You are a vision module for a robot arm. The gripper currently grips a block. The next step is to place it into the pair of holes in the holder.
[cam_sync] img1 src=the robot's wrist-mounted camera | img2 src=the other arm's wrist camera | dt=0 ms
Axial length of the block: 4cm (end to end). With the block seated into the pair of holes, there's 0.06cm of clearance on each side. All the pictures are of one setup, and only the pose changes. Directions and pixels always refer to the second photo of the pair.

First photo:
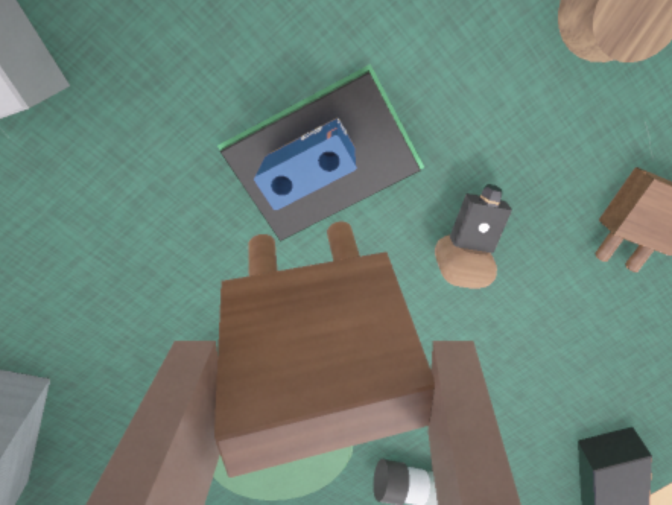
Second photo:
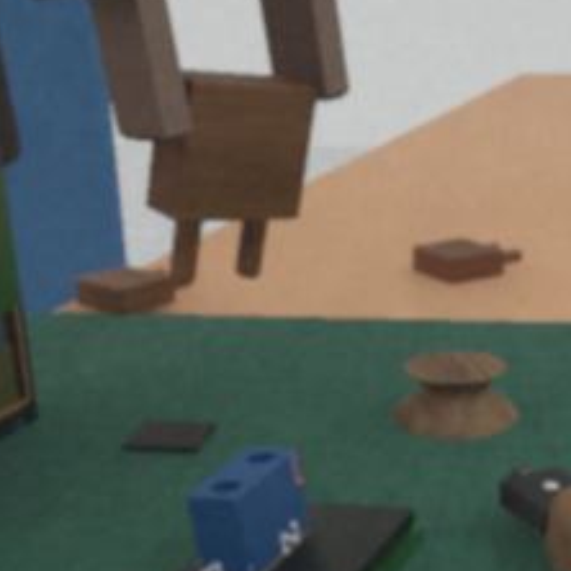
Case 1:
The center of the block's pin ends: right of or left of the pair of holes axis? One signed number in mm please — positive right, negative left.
0.9
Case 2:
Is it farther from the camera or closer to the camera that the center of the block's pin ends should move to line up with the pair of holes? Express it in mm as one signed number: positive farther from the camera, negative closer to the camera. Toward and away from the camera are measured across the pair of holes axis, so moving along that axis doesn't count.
-3.3
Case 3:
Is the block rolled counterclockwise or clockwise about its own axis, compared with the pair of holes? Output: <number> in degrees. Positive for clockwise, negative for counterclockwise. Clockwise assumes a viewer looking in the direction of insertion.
26
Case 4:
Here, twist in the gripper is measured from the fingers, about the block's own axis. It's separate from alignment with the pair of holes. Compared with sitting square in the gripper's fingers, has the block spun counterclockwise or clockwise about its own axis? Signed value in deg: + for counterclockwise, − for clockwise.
0
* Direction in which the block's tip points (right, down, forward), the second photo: [-0.18, 0.89, 0.41]
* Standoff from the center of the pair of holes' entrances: 41.1 mm

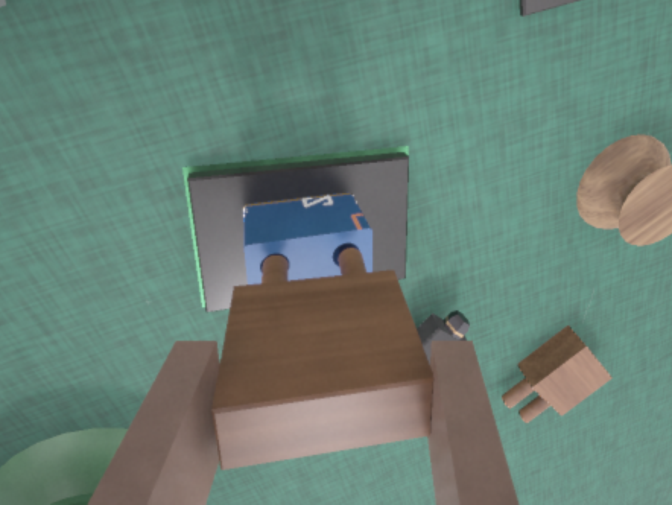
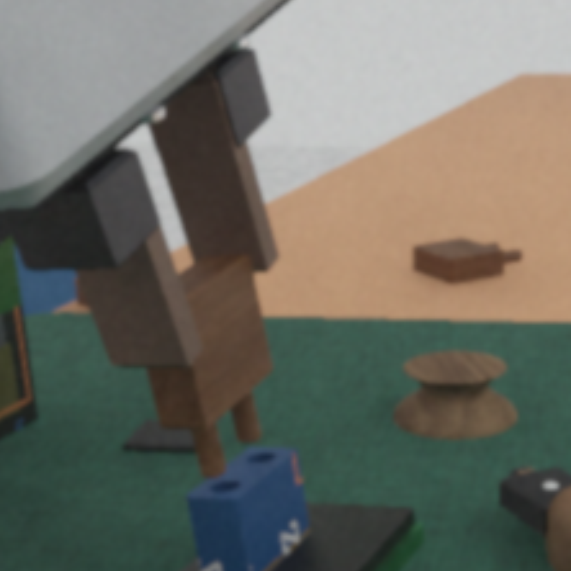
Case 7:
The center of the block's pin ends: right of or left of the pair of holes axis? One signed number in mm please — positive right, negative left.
-1.8
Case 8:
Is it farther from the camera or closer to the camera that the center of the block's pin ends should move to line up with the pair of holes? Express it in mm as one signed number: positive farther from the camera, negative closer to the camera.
-1.1
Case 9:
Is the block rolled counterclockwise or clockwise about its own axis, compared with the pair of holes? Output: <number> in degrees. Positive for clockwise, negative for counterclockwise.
0
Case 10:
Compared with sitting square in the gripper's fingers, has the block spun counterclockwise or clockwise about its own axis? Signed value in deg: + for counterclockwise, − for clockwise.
0
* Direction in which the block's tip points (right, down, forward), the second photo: [0.16, 0.89, 0.43]
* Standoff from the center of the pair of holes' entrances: 3.4 mm

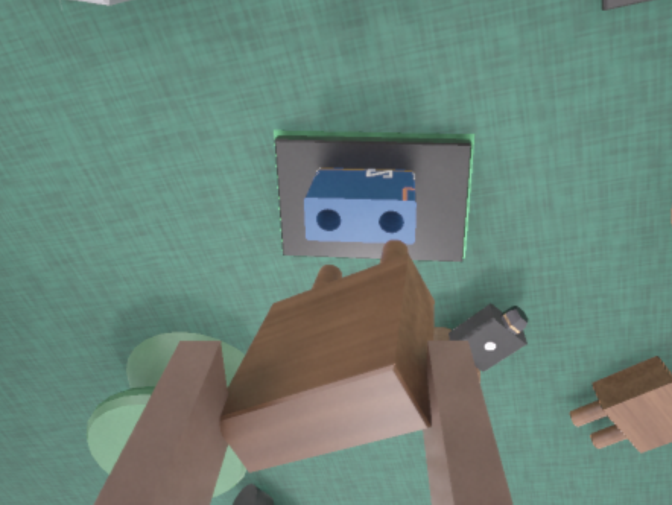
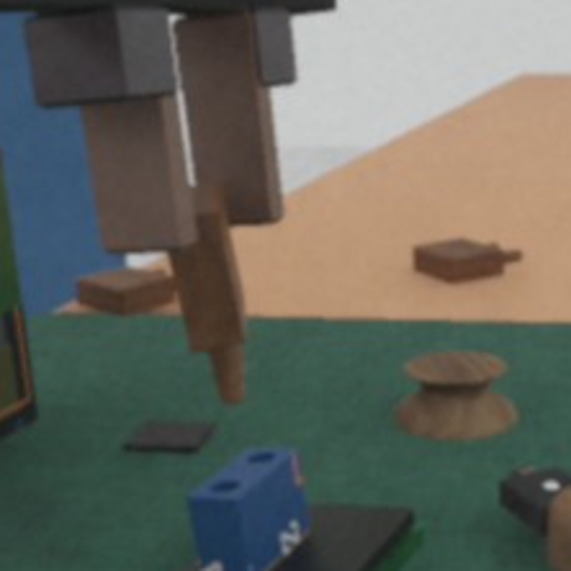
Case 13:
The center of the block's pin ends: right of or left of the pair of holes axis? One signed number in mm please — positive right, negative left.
0.8
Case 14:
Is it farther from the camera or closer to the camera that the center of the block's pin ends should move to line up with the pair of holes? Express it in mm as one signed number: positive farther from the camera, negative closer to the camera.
-2.0
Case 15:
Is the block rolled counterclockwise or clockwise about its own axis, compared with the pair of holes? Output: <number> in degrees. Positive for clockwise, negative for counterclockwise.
-28
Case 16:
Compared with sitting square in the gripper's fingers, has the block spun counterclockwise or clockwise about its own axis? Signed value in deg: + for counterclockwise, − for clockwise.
28
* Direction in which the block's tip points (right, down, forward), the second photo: [0.16, 0.89, 0.42]
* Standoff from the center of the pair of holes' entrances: 18.3 mm

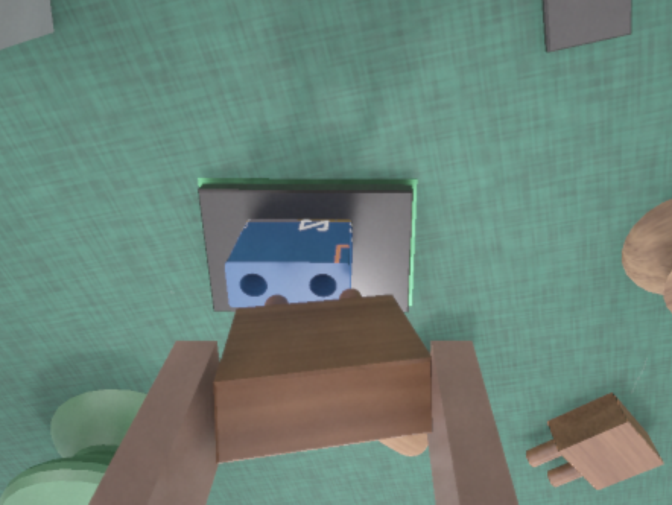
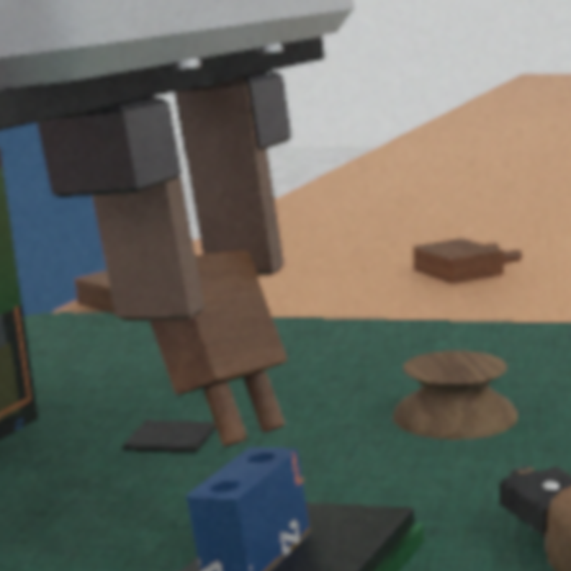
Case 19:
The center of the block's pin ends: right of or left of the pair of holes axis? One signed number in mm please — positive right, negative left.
3.6
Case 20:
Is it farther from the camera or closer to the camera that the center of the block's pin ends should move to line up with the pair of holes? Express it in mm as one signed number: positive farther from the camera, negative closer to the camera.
-5.4
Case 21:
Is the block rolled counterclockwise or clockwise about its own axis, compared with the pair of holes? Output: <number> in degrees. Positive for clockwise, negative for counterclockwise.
0
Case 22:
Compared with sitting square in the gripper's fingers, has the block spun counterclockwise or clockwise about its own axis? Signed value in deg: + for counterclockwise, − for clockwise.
1
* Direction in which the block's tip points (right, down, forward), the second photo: [0.33, 0.94, 0.06]
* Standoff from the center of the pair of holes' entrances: 5.5 mm
